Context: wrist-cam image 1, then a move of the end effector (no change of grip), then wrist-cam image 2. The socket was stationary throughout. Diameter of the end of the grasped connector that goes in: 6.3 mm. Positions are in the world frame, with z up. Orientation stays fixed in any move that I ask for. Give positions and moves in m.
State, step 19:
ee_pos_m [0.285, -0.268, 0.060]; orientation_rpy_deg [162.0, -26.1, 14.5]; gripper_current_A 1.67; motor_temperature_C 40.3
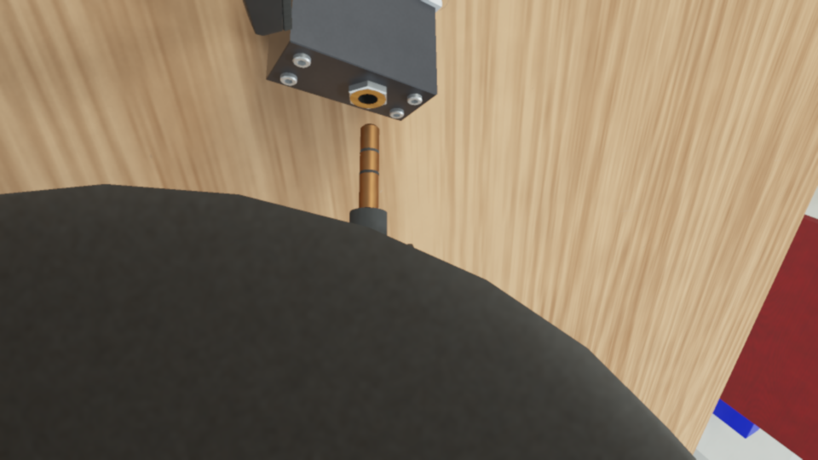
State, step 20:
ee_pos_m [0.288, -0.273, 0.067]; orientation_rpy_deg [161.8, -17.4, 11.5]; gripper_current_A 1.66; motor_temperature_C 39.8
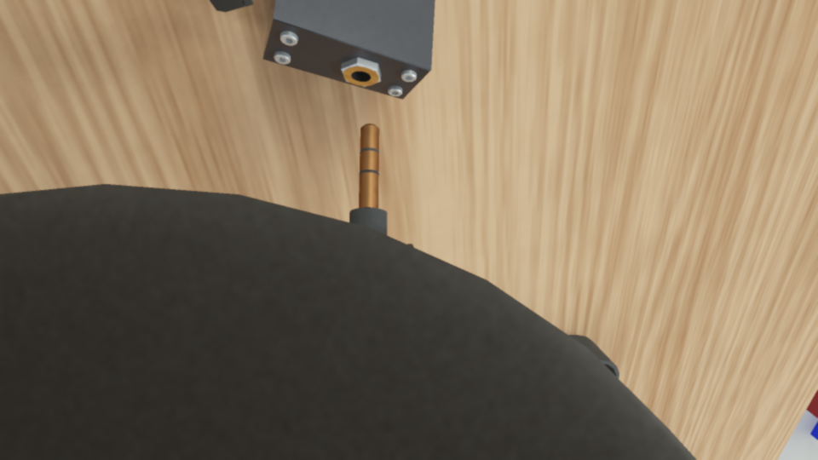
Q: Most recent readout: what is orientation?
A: [161.8, -17.4, 11.5]
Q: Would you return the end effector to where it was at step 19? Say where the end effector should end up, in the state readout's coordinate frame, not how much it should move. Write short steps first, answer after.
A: Now at [0.288, -0.273, 0.067]
Move by [-0.003, 0.005, -0.007]
x: 0.288 - 0.003 = 0.285
y: -0.273 + 0.005 = -0.268
z: 0.067 - 0.007 = 0.060
Answer: [0.285, -0.268, 0.060]
